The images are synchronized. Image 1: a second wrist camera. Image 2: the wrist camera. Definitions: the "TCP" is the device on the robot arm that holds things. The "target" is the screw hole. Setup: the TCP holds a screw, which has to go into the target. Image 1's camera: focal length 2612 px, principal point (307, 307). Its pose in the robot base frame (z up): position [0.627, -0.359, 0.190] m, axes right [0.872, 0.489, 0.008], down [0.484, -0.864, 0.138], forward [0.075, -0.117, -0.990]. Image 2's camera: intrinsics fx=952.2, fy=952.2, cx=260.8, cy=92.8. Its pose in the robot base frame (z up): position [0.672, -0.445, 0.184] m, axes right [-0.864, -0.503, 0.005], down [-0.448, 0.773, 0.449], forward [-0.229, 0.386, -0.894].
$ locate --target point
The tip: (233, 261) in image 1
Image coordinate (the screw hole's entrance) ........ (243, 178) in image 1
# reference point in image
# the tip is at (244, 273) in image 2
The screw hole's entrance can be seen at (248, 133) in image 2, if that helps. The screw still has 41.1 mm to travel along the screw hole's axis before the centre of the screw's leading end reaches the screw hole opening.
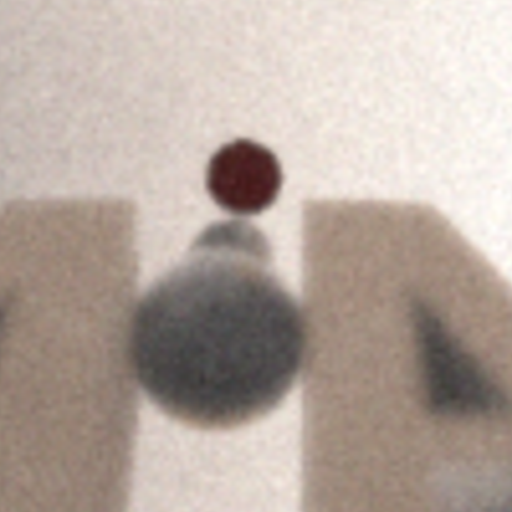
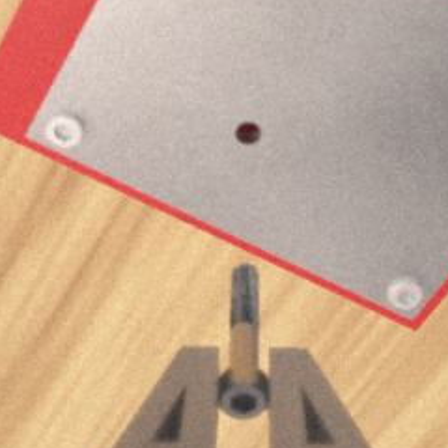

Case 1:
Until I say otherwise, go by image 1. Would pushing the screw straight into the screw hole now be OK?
Yes. It's lined up and straight, so slide it straight in.
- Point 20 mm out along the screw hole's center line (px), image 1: (238, 212)
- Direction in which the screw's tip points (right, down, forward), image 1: [0.00, -0.14, 0.99]
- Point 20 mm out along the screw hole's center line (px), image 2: (247, 193)
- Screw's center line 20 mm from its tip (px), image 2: (243, 373)
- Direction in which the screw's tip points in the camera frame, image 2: [-0.01, -0.45, 0.89]
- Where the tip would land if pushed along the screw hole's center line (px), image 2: (247, 133)
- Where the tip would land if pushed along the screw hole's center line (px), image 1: (246, 179)
